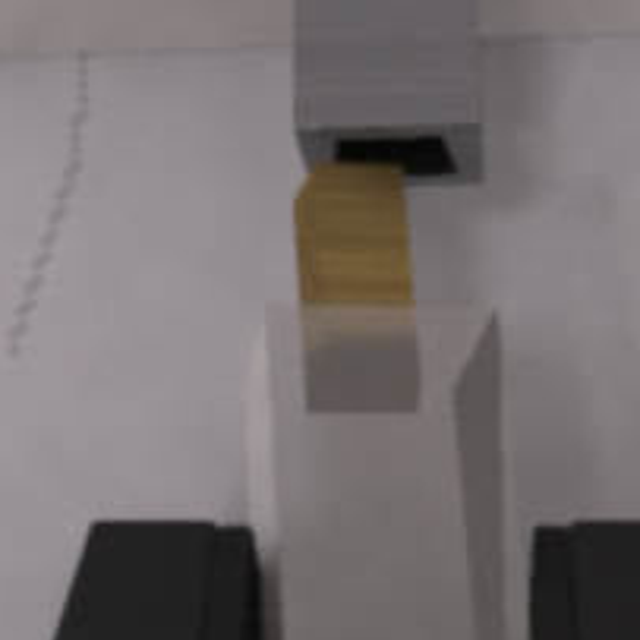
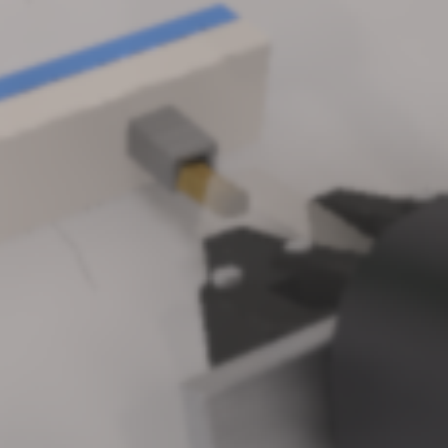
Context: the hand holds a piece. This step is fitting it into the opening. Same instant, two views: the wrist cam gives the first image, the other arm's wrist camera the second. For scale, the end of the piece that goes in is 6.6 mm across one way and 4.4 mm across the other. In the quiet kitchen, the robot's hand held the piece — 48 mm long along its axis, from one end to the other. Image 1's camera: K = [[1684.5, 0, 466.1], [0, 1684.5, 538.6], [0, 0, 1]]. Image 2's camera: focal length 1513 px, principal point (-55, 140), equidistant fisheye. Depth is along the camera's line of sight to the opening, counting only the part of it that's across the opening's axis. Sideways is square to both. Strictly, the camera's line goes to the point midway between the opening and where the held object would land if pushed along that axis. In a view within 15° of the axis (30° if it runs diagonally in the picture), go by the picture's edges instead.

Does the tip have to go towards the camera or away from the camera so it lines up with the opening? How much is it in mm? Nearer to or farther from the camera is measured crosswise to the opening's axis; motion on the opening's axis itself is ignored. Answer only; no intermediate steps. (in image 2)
Away, 1.7 mm
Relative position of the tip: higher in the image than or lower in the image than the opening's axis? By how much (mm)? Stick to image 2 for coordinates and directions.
Lower, 1.7 mm
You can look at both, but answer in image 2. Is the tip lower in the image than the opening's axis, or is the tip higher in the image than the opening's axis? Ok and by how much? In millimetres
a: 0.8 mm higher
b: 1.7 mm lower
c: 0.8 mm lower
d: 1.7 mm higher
b
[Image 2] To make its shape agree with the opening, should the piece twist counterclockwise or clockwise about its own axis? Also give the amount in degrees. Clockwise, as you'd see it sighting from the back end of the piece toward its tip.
Counterclockwise, 14°
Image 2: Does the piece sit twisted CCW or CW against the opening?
It sits twisted 14° CW.
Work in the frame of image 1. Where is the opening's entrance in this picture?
(392, 157)
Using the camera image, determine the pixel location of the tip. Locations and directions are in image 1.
(352, 181)
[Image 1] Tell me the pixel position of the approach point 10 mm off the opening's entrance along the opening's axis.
(395, 316)
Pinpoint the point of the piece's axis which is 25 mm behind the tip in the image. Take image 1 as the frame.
(383, 585)
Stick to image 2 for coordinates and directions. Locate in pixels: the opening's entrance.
(195, 168)
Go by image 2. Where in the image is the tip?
(189, 175)
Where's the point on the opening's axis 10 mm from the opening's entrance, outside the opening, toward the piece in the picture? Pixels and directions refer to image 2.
(226, 194)
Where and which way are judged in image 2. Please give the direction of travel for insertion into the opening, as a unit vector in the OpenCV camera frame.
[-0.49, -0.49, 0.72]
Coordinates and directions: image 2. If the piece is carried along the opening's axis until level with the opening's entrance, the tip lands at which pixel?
(185, 171)
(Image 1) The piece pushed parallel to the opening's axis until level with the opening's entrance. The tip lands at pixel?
(352, 158)
